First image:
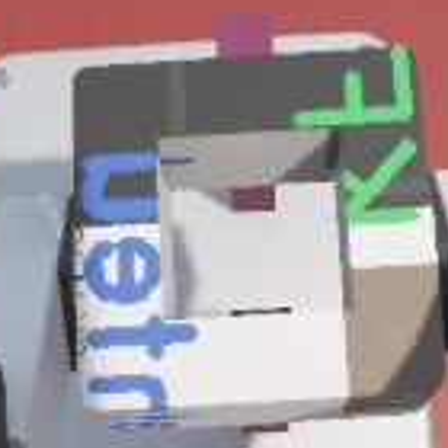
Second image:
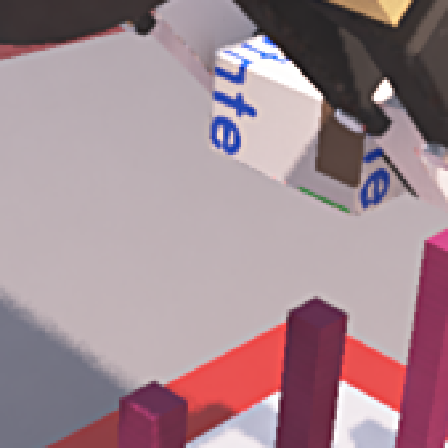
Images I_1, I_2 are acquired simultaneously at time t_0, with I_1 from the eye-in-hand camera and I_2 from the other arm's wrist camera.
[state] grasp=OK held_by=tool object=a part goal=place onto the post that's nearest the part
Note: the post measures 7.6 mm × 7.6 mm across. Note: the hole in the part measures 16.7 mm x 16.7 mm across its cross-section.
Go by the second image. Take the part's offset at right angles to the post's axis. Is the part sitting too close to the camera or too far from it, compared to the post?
Too far
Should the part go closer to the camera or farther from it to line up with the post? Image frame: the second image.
Closer
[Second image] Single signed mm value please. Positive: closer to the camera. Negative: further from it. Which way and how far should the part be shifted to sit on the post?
1.7
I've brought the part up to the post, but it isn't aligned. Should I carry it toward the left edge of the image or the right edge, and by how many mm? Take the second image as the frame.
The left edge, 1.0 mm
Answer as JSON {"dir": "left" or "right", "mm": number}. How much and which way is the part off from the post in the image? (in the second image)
{"dir": "right", "mm": 1.0}
